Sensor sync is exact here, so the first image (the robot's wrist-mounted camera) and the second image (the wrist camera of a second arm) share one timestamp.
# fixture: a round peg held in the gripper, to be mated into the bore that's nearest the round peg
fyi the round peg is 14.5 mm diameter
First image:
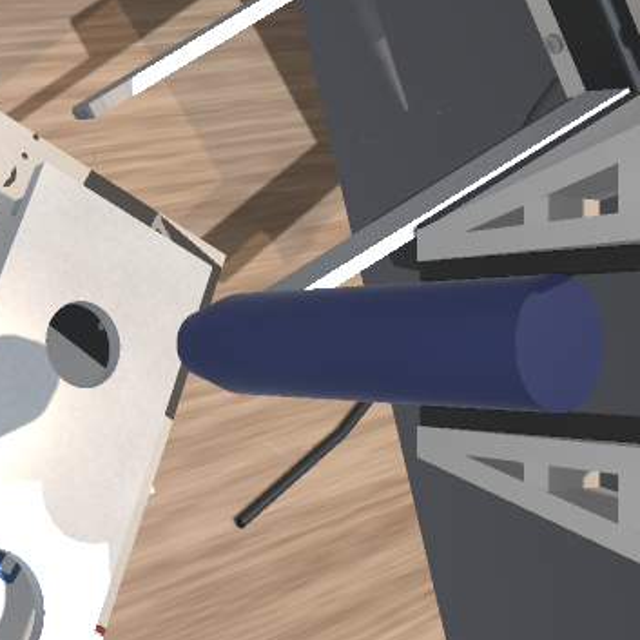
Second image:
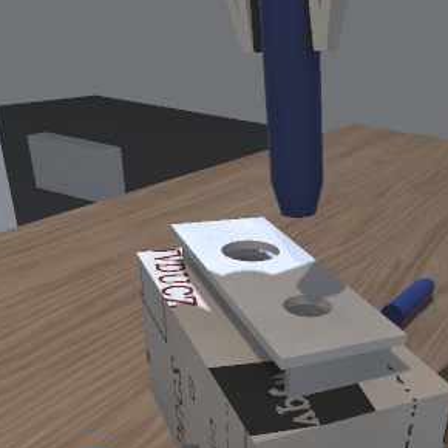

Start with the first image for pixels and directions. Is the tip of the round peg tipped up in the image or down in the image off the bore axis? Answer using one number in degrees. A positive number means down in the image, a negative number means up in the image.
-6
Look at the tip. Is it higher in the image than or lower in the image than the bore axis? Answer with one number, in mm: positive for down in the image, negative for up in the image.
+3.4
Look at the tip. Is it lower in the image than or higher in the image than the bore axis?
Lower
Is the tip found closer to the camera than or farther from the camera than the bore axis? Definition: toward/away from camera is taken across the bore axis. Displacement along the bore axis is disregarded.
Farther
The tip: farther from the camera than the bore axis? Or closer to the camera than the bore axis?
Farther
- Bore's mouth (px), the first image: (83, 344)
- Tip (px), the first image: (202, 343)
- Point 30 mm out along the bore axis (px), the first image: (191, 322)
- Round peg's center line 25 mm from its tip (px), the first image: (325, 343)
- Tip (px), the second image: (298, 213)
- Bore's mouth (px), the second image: (307, 305)
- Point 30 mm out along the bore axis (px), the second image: (313, 209)
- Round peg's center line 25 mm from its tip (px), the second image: (294, 117)
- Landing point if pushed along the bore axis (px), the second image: (294, 305)
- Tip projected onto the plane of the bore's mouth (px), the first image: (97, 361)
